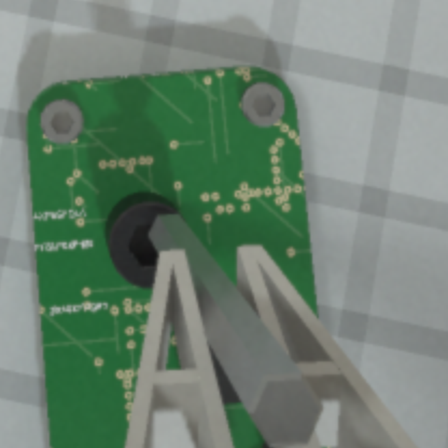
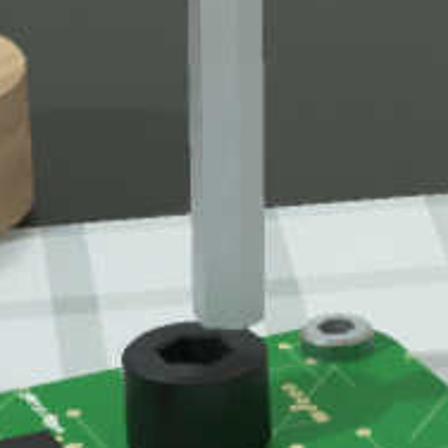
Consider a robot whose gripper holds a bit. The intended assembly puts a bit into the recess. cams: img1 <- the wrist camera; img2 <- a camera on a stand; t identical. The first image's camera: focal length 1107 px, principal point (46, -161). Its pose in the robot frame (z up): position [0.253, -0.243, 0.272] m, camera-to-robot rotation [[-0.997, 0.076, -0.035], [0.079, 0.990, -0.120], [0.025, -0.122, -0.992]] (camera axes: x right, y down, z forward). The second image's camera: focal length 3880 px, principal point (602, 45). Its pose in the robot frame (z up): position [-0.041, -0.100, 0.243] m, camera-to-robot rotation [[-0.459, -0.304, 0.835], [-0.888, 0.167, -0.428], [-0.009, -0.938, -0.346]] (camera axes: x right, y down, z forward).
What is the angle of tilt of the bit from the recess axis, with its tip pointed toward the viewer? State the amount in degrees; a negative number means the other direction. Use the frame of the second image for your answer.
1

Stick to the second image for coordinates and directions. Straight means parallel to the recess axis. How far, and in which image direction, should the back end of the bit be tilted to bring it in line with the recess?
2° to the left

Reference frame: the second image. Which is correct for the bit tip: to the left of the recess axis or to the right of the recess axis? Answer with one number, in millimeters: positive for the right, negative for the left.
2.9

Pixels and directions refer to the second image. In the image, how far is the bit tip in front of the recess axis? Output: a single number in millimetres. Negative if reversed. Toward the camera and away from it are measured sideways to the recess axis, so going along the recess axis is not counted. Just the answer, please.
1.5

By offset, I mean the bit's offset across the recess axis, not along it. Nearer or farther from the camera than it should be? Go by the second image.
nearer
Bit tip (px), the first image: (169, 233)
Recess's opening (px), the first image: (151, 246)
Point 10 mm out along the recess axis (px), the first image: (159, 263)
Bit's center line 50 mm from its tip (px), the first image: (235, 333)
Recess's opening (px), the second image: (194, 348)
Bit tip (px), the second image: (228, 320)
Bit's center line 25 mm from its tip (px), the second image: (225, 36)
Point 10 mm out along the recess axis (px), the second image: (189, 238)
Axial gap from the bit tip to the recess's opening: 3.1 mm
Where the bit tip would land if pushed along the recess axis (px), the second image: (230, 353)
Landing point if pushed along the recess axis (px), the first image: (166, 228)

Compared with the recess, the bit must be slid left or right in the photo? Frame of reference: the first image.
Left

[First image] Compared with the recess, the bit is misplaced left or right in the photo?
Right
